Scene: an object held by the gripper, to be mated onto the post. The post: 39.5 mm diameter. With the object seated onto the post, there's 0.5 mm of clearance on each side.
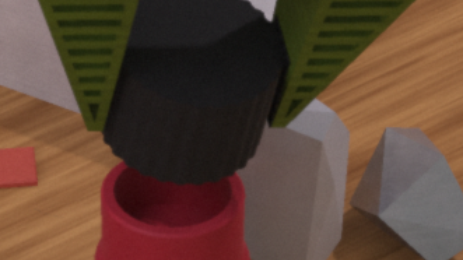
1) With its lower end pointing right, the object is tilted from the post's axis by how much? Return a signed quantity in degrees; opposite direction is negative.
-9.1
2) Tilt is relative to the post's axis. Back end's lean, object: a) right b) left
a
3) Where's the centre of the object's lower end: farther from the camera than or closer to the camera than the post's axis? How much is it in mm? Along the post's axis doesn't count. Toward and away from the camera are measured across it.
farther, 6 mm
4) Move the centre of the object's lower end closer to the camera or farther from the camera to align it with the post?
closer
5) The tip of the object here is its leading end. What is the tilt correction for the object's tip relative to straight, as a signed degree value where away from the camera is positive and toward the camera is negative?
-11.3°
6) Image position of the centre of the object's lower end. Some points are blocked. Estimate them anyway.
(178, 121)
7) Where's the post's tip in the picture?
(172, 190)
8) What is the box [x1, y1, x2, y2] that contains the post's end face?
[103, 148, 242, 234]
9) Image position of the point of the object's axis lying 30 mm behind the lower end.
(197, 46)
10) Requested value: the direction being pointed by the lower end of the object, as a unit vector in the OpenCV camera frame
[-0.06, 0.66, 0.75]
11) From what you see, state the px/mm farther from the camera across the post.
2.3
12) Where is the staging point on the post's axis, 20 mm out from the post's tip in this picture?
(172, 132)
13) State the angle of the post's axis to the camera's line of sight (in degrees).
51.4 degrees
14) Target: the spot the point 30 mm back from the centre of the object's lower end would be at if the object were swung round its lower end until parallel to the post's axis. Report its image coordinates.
(179, 30)
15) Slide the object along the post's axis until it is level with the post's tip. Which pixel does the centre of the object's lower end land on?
(177, 176)
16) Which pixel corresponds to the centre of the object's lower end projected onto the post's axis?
(172, 135)
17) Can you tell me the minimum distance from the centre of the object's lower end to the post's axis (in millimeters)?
6 mm
